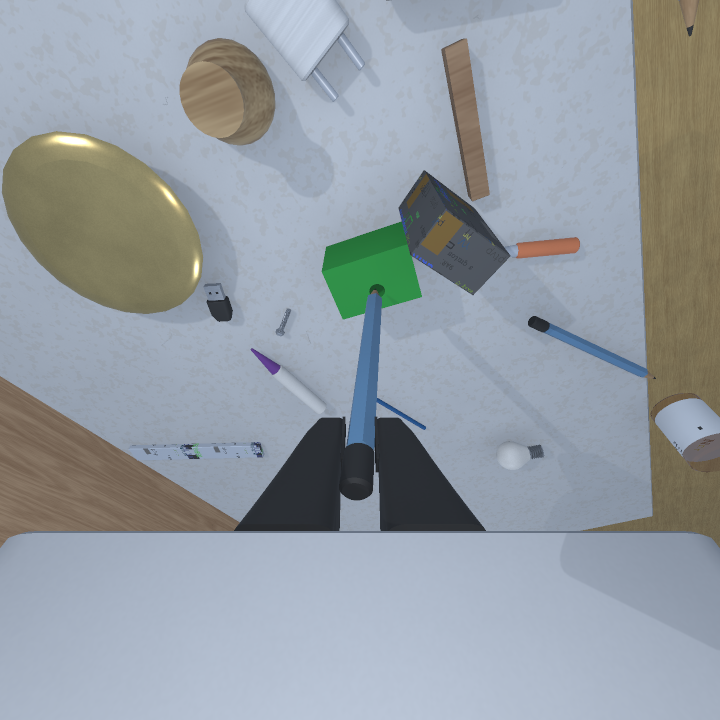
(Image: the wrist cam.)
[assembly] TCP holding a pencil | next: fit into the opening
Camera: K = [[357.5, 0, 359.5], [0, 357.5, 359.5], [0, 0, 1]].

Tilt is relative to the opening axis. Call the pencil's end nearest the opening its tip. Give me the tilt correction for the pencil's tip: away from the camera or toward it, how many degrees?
Toward the camera, 8°
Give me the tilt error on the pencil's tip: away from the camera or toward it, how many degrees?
Away from the camera, 8°
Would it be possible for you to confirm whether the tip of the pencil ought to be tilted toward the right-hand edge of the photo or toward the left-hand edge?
It ought to be tilted toward the left-hand edge.
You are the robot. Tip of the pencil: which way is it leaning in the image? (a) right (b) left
a
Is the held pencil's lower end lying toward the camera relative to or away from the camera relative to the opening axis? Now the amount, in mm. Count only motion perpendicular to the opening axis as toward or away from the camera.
toward, 5.4 mm
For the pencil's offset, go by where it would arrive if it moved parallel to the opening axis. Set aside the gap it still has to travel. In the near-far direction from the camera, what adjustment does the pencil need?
Move it farther from the camera.
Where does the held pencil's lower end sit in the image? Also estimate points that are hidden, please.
[375, 289]
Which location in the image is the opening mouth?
[377, 291]
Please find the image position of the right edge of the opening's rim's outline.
[384, 290]
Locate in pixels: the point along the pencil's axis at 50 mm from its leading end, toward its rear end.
[371, 327]
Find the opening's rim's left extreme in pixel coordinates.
[369, 291]
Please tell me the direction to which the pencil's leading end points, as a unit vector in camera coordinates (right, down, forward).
[0.07, -0.54, 0.84]
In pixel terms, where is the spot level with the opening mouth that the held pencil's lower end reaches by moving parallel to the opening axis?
[375, 283]
